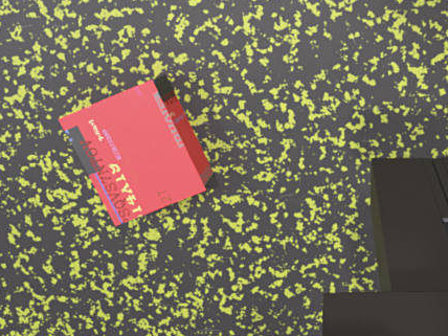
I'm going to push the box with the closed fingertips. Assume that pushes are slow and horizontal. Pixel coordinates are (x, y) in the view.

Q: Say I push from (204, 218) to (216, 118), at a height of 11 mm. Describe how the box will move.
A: It slides, and turns counterclockwise by about 45° (seen from above).
